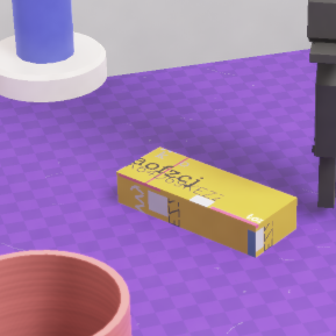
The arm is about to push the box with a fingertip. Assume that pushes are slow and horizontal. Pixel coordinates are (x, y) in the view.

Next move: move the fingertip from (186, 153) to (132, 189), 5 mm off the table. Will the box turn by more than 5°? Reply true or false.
true
